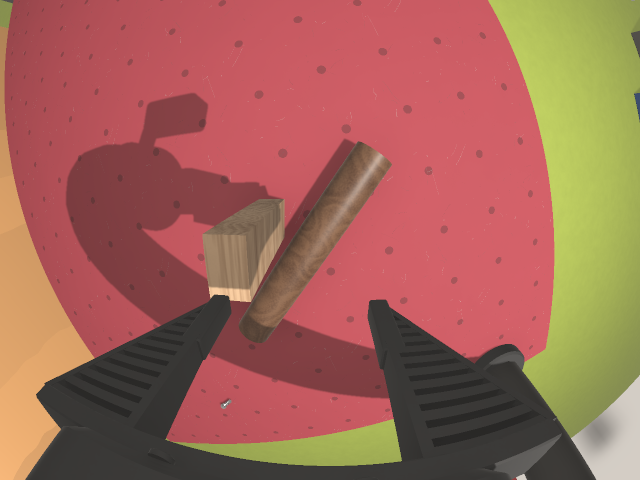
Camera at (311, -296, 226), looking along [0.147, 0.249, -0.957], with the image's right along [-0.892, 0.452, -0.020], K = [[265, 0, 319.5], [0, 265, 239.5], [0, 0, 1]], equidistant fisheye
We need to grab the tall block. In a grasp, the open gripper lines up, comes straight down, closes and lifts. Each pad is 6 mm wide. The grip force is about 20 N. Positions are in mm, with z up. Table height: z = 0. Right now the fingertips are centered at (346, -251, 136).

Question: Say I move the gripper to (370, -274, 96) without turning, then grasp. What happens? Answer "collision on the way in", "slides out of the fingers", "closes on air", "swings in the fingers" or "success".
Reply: success
